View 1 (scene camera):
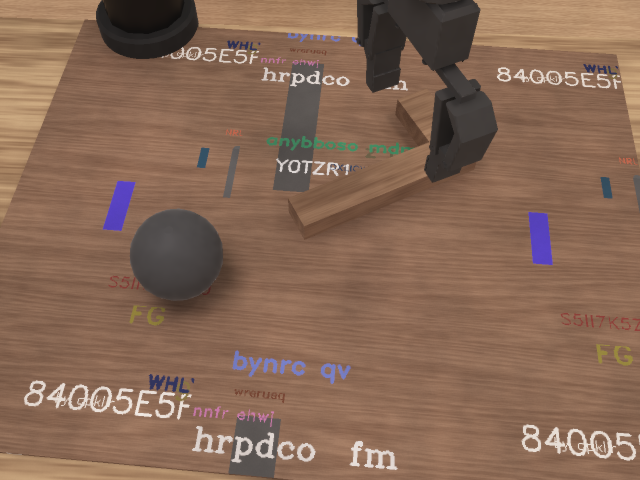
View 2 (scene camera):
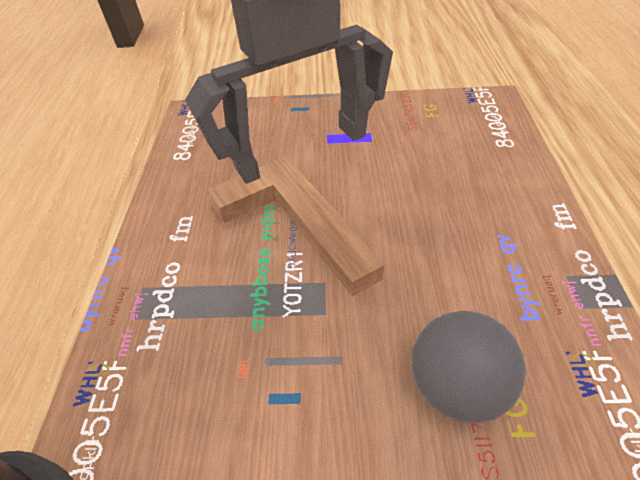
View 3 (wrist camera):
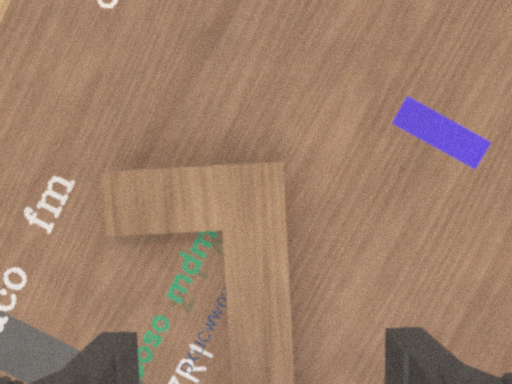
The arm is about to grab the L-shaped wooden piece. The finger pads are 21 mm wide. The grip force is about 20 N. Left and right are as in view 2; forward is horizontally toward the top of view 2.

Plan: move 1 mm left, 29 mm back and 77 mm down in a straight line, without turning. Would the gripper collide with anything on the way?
Yes.
